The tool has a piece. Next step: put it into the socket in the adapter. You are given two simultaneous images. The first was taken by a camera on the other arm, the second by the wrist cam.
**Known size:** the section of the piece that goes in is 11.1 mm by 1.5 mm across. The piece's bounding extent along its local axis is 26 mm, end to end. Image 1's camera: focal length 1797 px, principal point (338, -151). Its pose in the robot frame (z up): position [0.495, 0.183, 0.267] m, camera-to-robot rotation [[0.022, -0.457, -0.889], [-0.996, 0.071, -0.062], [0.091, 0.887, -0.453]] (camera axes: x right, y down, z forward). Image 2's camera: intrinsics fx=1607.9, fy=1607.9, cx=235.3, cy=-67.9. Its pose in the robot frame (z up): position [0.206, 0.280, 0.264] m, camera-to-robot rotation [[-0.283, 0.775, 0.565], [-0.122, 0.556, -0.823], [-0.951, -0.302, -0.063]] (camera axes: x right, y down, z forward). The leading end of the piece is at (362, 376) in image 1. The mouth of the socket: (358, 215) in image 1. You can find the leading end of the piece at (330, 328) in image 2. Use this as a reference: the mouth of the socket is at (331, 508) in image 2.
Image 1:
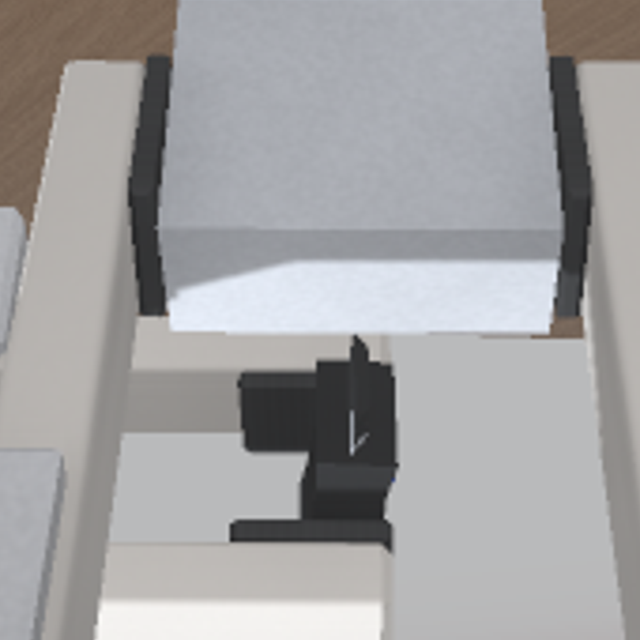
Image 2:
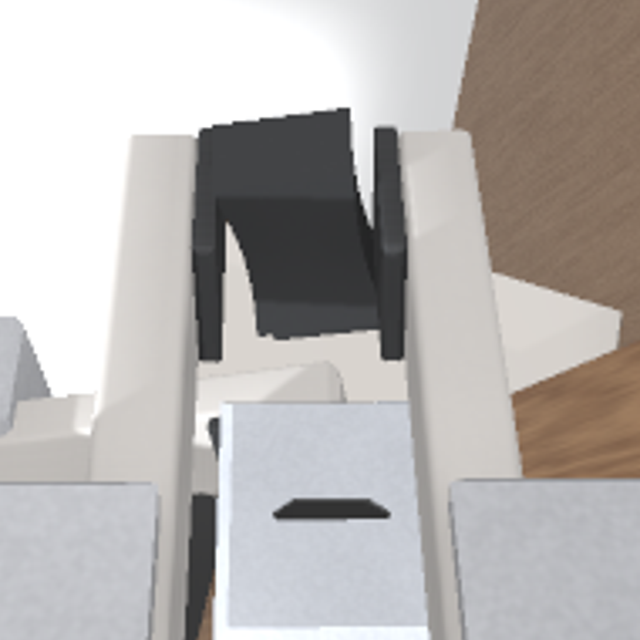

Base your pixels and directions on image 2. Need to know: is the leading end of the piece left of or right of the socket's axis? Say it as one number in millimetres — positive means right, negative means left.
0

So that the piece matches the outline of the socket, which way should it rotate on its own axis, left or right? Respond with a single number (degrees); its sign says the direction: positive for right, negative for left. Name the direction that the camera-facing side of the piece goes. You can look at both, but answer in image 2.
1

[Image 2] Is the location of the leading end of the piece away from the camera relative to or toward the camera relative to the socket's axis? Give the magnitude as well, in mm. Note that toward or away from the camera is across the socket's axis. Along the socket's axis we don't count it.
0 mm

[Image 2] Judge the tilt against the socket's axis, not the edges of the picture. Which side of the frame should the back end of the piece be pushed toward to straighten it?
Right

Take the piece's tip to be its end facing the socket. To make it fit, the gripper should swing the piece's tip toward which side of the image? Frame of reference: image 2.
Left

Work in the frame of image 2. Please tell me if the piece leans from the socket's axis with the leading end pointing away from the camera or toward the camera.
Away
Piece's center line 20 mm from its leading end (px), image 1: (341, 504)
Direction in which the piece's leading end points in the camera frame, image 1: [0.10, -0.82, -0.57]
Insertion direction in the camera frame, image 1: [-0.01, -0.72, -0.70]
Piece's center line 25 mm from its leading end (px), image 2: (283, 154)
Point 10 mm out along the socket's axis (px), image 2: (331, 446)
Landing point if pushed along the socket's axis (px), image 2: (331, 506)
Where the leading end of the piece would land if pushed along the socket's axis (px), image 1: (362, 215)

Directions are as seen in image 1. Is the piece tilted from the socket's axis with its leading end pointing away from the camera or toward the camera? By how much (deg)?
Away, 10°

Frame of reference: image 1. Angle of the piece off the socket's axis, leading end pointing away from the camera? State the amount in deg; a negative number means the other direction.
10

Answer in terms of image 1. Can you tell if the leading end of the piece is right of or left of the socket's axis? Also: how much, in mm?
0 mm
